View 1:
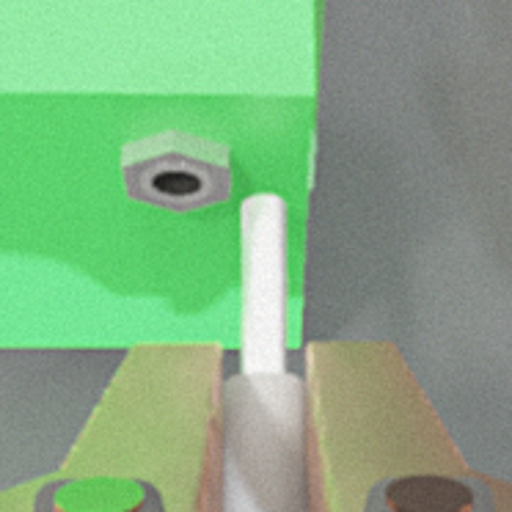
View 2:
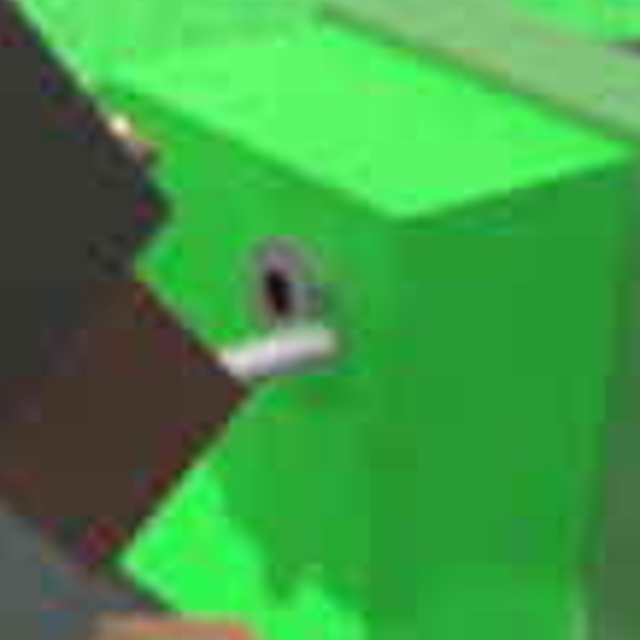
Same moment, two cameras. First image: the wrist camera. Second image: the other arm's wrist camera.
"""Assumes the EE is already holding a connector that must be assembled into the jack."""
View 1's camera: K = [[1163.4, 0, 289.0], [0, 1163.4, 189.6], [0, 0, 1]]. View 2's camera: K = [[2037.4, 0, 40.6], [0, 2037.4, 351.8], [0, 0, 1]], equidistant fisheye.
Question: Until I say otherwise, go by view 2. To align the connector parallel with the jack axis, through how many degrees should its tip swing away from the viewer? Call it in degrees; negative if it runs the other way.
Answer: 0

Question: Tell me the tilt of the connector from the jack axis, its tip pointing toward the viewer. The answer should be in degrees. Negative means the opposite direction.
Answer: 0

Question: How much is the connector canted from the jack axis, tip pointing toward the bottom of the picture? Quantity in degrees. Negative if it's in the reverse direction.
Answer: -1

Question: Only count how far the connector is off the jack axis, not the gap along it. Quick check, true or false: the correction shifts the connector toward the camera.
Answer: False

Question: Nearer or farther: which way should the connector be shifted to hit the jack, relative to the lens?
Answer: Farther
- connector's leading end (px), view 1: (264, 201)
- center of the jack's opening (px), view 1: (176, 183)
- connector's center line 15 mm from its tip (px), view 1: (264, 353)
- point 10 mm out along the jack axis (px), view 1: (171, 281)
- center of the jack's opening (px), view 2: (278, 293)
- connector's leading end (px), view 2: (325, 342)
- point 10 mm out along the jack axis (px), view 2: (185, 320)
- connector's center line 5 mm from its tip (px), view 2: (279, 357)
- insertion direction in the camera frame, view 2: [0.85, -0.24, 0.47]
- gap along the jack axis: 0.001 m
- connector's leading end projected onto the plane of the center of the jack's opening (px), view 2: (336, 339)
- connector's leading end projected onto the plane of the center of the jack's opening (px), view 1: (264, 190)
